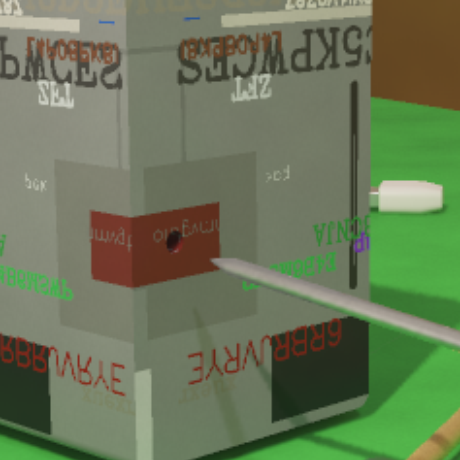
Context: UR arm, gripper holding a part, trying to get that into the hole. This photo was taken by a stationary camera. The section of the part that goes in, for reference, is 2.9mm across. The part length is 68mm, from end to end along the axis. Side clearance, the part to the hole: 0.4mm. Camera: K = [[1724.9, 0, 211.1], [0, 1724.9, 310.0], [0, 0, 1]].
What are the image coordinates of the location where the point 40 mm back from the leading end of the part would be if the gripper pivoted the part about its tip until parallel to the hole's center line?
[405, 297]
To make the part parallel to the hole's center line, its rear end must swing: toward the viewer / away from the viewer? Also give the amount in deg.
toward, 8 deg
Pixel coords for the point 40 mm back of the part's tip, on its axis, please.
[421, 328]
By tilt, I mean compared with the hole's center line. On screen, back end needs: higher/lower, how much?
Higher, 6°
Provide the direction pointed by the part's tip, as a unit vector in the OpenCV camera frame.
[-0.76, -0.27, 0.59]
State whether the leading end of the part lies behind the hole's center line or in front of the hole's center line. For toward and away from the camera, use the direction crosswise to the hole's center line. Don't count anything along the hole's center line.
behind
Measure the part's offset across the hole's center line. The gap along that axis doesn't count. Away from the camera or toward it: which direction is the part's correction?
Toward the camera.
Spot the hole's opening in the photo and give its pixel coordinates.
[174, 242]
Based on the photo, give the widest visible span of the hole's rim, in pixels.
23 px
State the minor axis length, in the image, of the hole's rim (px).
17 px
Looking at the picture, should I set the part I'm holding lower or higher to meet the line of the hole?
higher
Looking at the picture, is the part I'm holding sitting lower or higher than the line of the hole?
lower
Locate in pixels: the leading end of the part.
[211, 260]
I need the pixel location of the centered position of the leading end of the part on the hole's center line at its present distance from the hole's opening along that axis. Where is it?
[207, 248]
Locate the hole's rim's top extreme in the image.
[177, 230]
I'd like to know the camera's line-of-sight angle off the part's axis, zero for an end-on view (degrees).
53 deg
